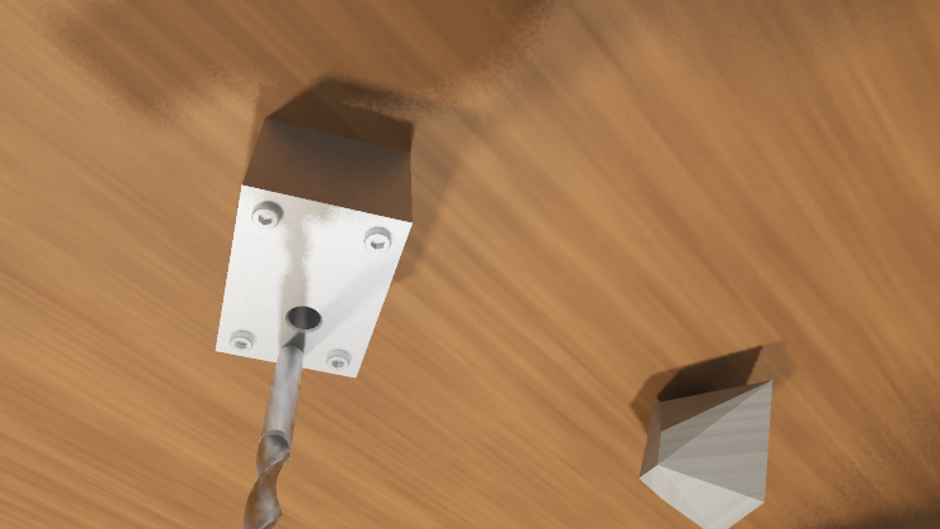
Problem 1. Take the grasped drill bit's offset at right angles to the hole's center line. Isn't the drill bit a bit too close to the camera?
No
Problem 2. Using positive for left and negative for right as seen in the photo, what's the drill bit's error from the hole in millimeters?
+1 mm
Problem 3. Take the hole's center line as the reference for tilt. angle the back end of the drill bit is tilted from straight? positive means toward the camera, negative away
+21.4°
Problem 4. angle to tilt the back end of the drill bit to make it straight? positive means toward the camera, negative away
-21.4°
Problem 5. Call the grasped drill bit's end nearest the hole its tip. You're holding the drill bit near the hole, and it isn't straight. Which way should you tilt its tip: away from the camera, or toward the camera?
toward
